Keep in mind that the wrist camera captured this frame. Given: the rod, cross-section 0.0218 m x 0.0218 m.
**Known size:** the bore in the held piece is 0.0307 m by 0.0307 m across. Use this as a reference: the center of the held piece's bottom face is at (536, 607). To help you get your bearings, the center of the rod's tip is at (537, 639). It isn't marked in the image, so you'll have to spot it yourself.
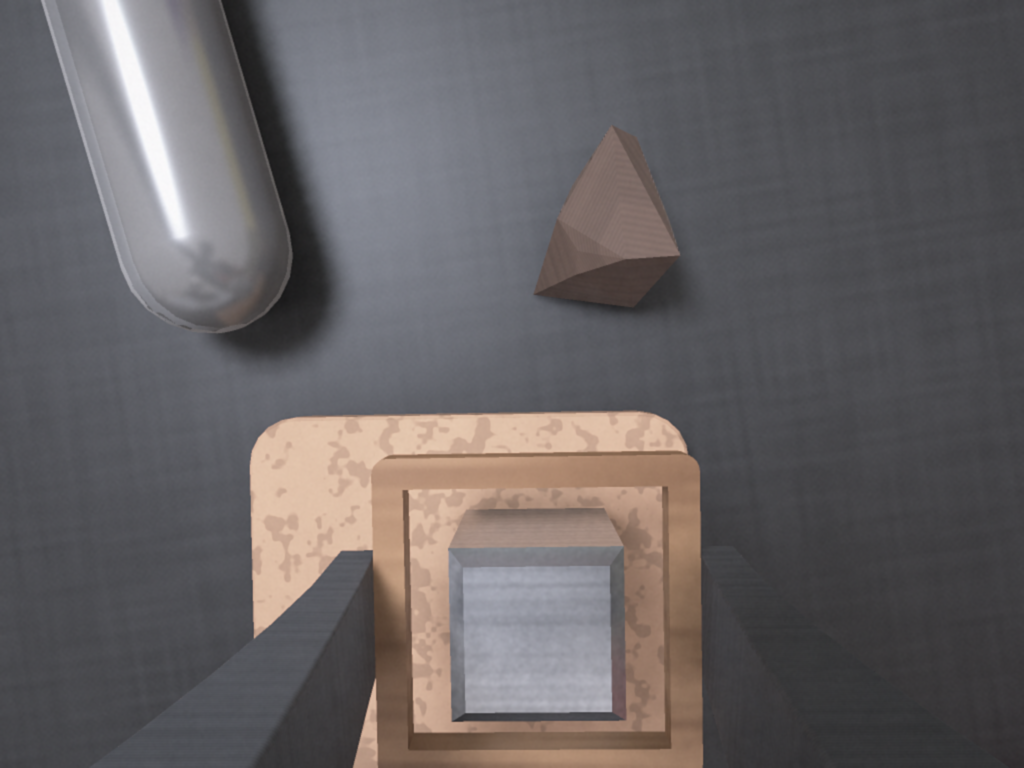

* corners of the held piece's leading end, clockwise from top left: (378, 454), (691, 449), (695, 760), (385, 762)
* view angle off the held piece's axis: 17°
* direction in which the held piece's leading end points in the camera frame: [0.03, -0.03, 1.00]
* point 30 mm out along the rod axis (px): (539, 759)
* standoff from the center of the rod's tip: 0 mm
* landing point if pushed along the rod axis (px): (536, 606)
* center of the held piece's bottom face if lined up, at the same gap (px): (537, 640)
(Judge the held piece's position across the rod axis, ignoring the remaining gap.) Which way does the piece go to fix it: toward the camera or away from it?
Away from the camera, 4 mm.
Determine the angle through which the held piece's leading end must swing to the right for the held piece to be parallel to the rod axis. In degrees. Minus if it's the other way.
0
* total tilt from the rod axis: 1°
